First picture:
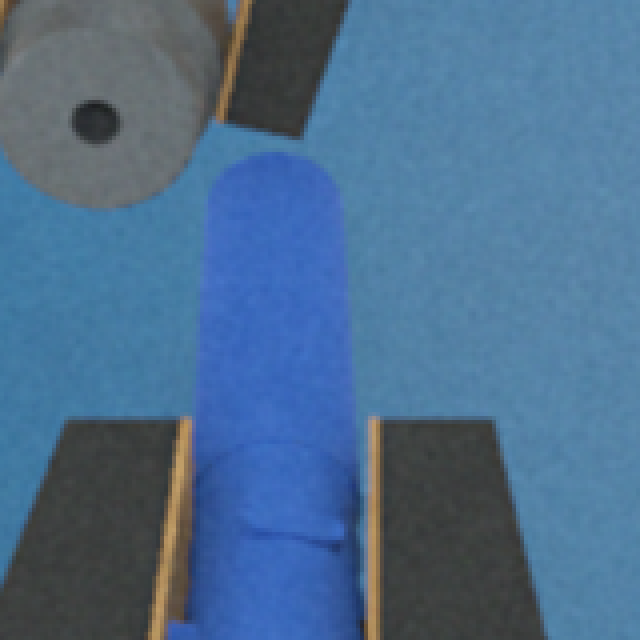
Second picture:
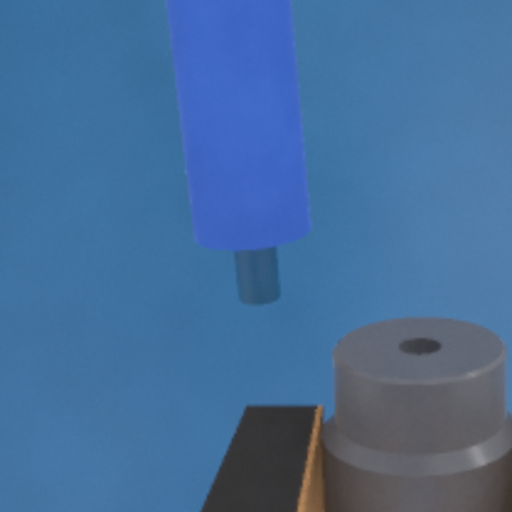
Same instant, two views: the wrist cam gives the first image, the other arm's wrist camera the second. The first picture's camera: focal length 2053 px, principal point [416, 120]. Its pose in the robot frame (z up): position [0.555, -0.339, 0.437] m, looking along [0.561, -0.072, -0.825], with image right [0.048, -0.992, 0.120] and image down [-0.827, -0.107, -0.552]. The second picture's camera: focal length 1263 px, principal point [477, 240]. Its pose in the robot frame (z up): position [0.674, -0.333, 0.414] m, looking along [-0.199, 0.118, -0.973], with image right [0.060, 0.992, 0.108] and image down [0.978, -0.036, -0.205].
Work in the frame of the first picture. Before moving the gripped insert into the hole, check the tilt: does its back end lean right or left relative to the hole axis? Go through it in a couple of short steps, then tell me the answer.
Tip at [274, 172]
50 mm back along its center line: [275, 530]
If it were straight, that would be at [240, 531]
The difference has a component of 33.8 px right
At about 14.93 px/mm, that's 33.8 / 14.93 = 2.3 mm
Its back end leans asin(2.3 / 50) = 3° that way, so its tip points left
Answer: right
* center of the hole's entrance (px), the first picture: [95, 122]
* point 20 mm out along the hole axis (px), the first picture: [65, 234]
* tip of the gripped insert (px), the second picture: [260, 297]
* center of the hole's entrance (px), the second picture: [419, 346]
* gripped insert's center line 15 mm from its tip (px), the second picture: [245, 158]
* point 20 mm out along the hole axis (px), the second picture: [417, 165]
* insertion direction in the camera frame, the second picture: [0.00, 0.96, 0.30]
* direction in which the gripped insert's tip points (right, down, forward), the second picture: [0.04, 0.95, 0.31]
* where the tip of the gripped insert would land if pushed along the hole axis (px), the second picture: [263, 354]
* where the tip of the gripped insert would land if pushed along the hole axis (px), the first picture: [277, 138]
